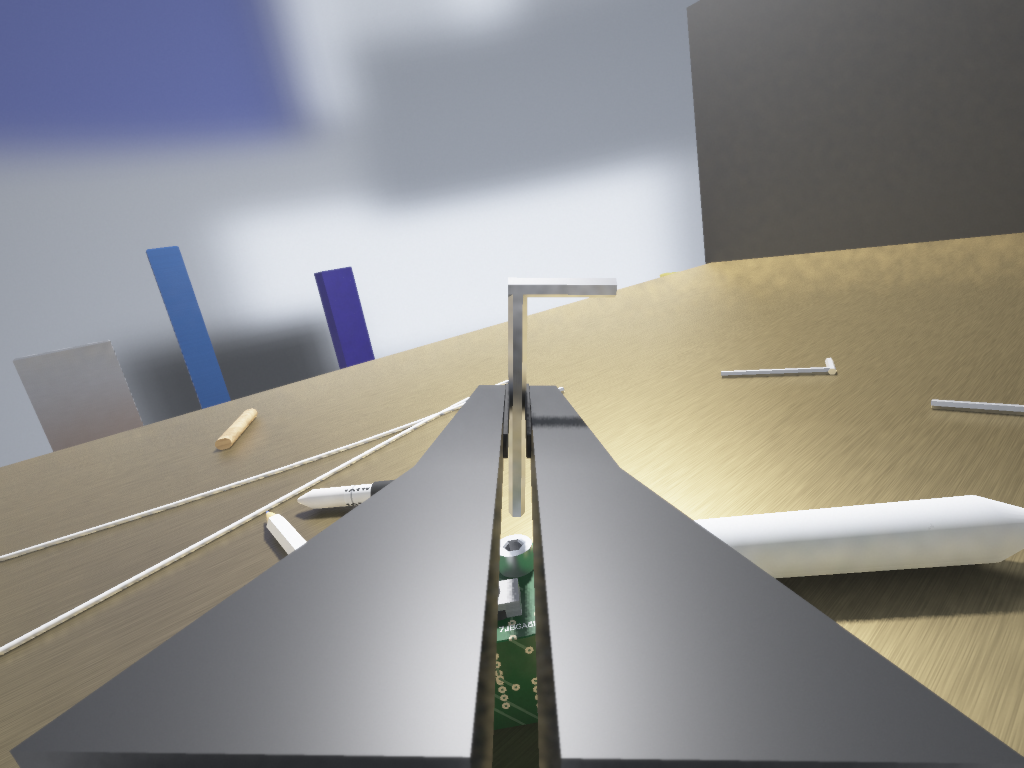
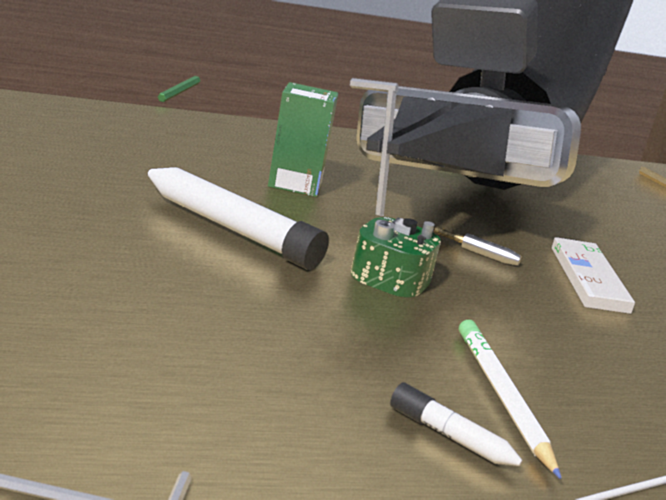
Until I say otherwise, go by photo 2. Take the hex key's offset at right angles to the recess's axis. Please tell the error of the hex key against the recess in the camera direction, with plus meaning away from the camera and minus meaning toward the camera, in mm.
-4.3 mm
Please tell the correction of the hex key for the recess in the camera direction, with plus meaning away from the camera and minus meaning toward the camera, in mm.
+4.3 mm
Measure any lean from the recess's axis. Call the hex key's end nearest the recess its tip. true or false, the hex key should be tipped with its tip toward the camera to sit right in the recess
false
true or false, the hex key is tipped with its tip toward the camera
true
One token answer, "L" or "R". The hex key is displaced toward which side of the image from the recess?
L
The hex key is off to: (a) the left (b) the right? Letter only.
a
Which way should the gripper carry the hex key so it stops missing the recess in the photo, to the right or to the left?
It should carry it to the right.
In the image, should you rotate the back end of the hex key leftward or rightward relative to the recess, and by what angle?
Rightward, 6°
